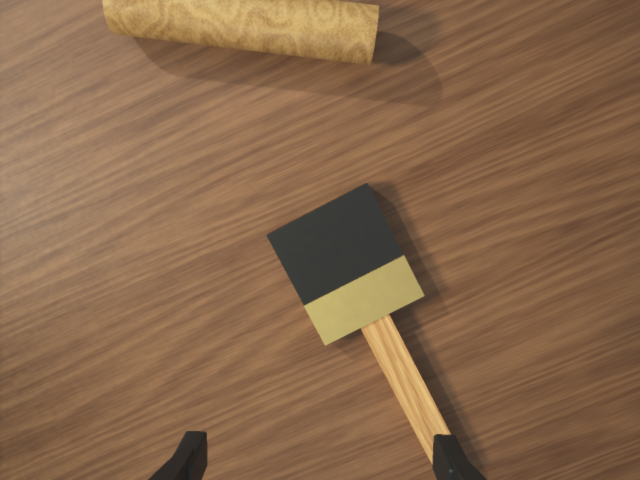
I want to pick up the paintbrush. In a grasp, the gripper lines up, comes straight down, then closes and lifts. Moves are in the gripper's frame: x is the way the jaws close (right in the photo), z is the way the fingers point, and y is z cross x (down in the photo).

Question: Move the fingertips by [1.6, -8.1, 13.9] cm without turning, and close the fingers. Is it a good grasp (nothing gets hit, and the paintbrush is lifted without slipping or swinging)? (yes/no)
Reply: no

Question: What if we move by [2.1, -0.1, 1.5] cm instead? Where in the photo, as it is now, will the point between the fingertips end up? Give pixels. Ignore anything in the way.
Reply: [385, 422]

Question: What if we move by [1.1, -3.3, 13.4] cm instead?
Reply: [342, 259]

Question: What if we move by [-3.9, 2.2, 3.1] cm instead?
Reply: [211, 456]

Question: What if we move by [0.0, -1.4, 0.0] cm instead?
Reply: [321, 403]
